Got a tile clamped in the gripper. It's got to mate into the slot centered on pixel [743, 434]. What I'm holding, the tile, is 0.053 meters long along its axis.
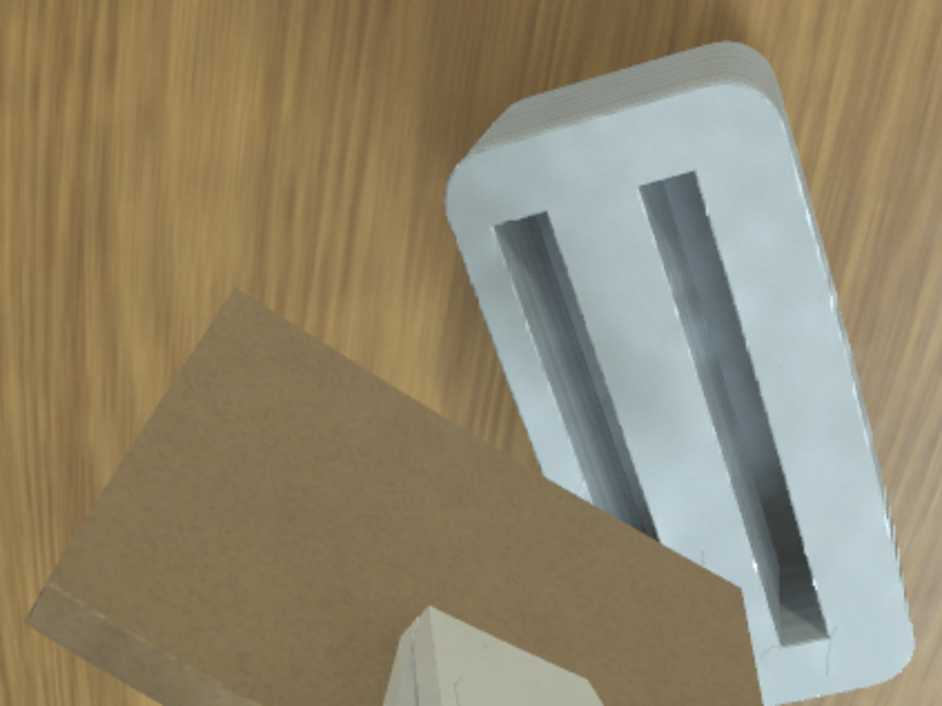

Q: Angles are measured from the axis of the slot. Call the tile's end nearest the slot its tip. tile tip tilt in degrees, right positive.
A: -8
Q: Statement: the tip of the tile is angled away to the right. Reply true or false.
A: false
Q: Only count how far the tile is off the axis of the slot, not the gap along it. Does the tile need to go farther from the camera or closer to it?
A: Farther from the camera, by 0.9 mm.
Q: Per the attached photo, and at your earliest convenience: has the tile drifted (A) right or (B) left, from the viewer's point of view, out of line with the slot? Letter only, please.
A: B
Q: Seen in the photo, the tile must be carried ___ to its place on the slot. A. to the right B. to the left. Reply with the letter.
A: A
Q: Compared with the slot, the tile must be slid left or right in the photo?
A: Right
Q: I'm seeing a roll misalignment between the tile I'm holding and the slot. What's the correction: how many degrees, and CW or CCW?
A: 37° CW
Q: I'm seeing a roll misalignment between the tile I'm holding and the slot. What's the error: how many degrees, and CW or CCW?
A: 37° CCW
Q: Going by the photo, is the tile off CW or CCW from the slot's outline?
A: It's off 37° CCW.
